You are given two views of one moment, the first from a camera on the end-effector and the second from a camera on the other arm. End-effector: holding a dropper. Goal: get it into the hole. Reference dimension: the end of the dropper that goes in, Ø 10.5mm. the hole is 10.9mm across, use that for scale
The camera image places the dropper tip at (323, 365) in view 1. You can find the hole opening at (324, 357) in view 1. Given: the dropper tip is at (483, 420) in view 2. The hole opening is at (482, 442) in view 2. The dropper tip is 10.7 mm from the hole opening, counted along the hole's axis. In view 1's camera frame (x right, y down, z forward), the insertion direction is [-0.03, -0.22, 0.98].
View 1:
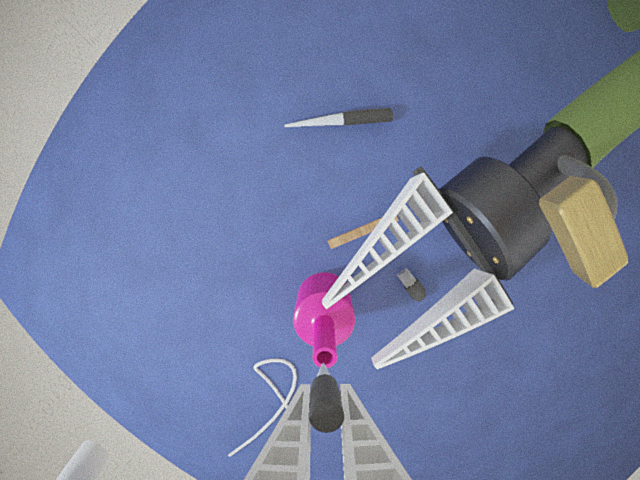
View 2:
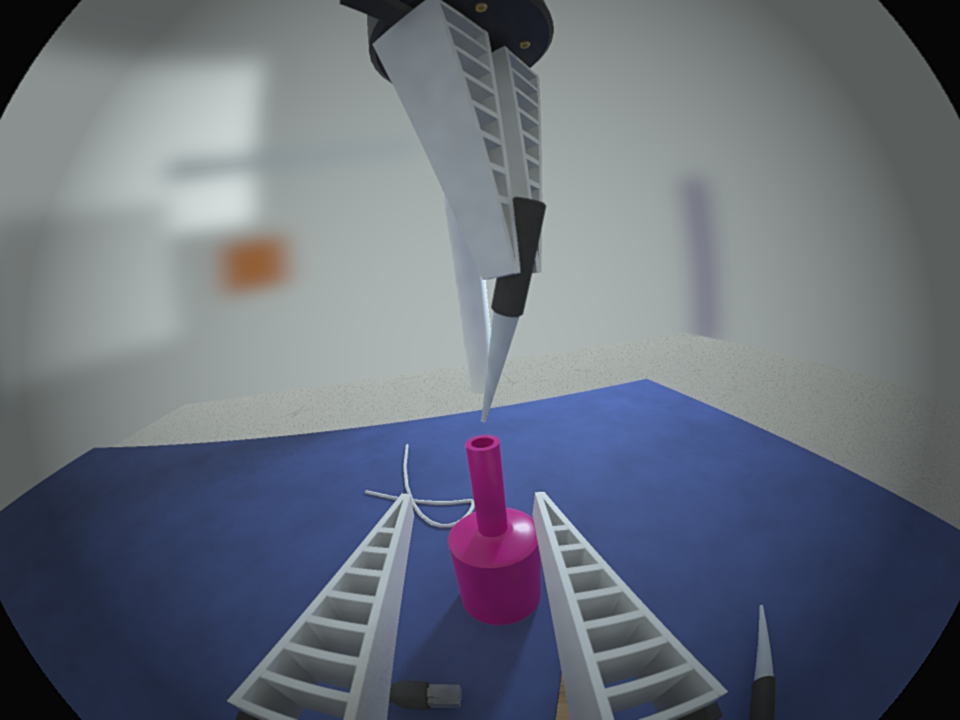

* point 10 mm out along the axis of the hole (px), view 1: (324, 366)
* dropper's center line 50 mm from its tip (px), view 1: (324, 385)
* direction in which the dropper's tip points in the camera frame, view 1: [-0.04, 0.14, 0.99]
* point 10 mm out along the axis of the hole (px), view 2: (480, 422)
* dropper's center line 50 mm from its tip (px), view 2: (506, 315)
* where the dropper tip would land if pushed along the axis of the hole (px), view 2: (485, 442)
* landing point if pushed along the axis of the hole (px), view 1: (323, 356)
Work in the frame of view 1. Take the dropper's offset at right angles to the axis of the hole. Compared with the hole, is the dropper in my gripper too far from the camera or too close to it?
It's too close to the camera.
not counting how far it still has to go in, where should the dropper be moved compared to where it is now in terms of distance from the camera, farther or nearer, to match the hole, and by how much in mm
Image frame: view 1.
farther, 1.2 mm
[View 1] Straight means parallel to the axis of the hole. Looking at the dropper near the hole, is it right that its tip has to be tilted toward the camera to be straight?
Yes
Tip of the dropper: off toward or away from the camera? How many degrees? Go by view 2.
Away, 13.8°
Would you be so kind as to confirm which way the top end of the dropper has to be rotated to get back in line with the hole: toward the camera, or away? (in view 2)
Away
